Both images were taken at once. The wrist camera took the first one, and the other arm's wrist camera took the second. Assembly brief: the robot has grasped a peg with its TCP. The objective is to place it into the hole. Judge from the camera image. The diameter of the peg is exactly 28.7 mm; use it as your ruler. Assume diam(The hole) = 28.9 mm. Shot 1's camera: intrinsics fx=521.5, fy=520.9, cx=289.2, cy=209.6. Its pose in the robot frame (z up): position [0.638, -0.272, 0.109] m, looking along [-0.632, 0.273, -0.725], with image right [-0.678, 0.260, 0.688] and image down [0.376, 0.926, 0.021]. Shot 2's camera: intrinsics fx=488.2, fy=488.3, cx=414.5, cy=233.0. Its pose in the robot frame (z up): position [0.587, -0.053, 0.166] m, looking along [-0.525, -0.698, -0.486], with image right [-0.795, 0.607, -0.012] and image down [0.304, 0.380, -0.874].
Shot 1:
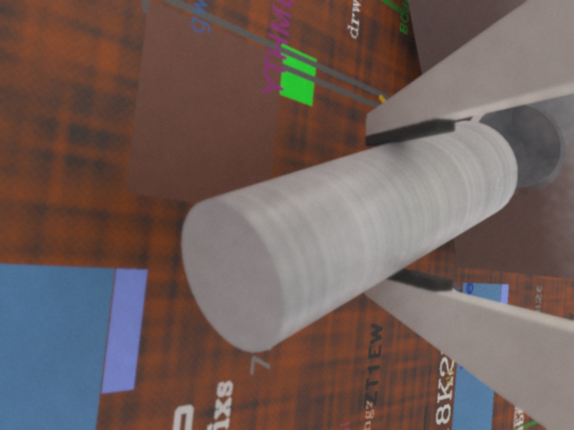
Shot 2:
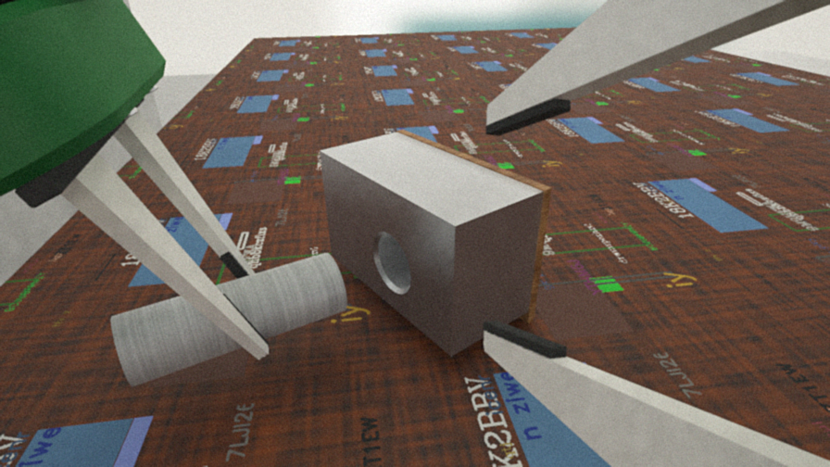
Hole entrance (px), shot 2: (391, 263)
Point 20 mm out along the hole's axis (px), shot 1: (484, 168)
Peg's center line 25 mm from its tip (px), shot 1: (421, 191)
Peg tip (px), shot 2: (334, 282)

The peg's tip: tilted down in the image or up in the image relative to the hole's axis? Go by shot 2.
Down

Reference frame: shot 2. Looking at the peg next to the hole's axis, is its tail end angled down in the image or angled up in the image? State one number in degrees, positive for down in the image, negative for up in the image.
-4
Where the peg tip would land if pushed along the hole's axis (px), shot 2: (387, 260)
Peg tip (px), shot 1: (468, 170)
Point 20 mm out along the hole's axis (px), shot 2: (356, 277)
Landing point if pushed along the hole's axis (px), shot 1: (510, 139)
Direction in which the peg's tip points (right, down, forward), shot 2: [0.86, -0.26, 0.44]

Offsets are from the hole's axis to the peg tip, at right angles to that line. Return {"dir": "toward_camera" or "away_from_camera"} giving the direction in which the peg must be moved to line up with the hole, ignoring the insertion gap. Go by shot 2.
{"dir": "toward_camera"}
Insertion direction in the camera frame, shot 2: [0.79, -0.30, 0.53]
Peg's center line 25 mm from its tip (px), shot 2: (282, 299)

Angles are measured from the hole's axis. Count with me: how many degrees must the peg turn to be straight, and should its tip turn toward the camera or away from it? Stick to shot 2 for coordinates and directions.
6 degrees, away from the camera.

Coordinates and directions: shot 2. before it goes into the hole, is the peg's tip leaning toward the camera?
yes
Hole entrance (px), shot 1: (511, 148)
